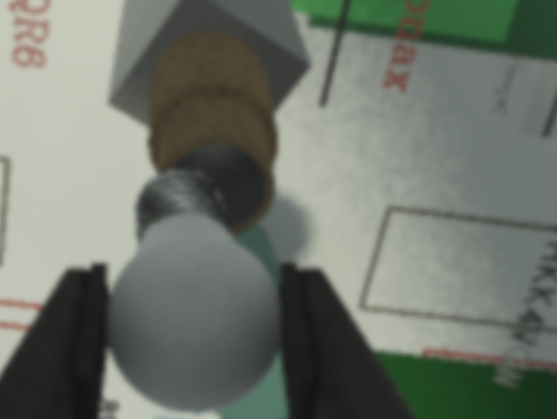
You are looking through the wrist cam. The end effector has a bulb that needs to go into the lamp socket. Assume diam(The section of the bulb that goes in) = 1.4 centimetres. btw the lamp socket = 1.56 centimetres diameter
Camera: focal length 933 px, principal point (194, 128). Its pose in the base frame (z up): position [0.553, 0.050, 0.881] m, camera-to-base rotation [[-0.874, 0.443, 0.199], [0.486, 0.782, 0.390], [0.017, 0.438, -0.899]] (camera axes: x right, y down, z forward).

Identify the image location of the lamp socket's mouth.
(216, 188)
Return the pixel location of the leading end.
(179, 205)
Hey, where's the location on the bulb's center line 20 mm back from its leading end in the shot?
(188, 281)
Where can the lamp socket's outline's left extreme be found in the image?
(167, 190)
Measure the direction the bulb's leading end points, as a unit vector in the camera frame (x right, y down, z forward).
[-0.08, -0.44, 0.89]
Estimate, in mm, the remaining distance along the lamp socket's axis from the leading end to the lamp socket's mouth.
2.1 mm
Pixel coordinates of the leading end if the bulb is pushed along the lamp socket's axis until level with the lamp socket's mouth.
(179, 198)
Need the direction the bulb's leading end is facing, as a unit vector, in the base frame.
[0.05, -0.04, -1.00]
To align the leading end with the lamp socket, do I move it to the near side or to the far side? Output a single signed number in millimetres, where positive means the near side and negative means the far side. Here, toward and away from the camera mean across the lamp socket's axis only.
+1.5
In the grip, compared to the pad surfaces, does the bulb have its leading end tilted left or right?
Left
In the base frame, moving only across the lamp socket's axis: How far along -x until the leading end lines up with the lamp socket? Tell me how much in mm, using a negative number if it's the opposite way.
+6.0
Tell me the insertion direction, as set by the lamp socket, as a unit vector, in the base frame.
[0.00, 0.00, -1.00]
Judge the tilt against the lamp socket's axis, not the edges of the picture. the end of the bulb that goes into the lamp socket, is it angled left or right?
left
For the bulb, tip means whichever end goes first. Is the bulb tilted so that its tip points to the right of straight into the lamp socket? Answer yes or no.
no
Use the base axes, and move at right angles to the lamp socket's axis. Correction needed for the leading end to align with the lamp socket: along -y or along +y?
+y
